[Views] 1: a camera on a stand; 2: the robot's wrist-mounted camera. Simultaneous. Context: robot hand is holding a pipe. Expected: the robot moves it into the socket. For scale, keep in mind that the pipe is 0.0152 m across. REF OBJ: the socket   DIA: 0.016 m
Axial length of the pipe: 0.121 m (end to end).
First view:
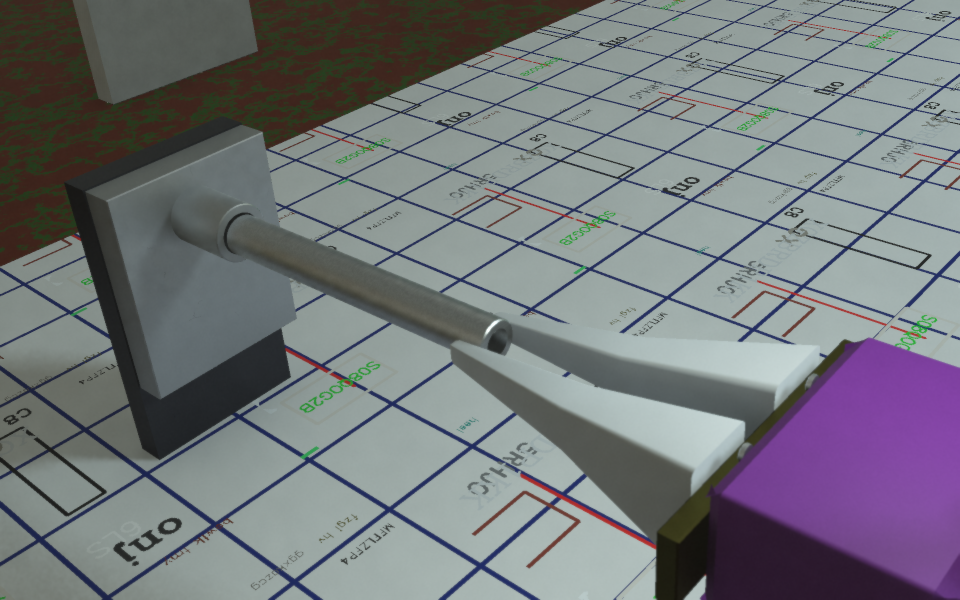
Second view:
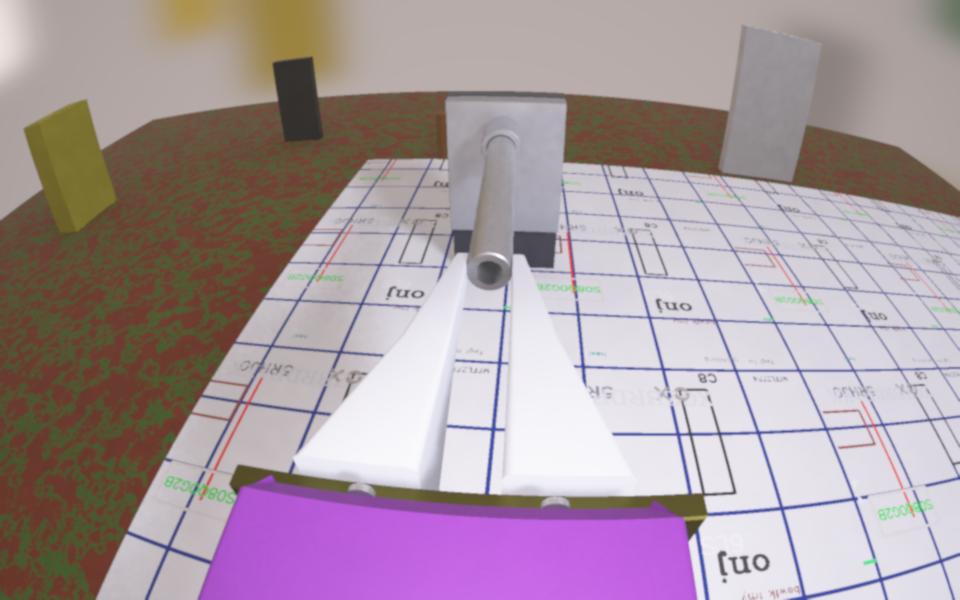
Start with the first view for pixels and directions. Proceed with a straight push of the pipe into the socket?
Yes. It's lined up and straight, so push it straight in.
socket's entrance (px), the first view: (241, 233)
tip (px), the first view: (243, 234)
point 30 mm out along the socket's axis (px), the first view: (295, 256)
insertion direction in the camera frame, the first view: [-0.76, -0.30, 0.58]
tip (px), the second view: (501, 149)
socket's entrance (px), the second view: (501, 148)
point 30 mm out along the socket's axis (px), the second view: (498, 168)
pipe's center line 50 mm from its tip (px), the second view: (497, 185)
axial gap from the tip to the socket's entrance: 0.10 cm
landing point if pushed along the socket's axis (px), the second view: (501, 148)
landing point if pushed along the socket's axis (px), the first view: (242, 233)
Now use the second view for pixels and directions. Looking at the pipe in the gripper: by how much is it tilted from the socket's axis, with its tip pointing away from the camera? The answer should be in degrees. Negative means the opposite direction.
0
